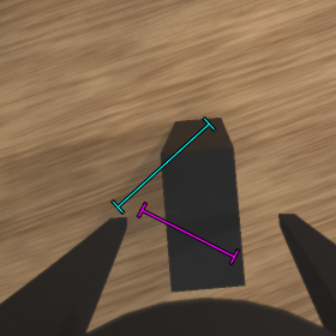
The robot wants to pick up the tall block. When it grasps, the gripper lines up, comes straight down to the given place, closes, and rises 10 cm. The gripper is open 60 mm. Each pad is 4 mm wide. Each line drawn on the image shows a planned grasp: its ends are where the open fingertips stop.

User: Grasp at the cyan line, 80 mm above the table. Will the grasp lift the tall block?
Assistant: No.
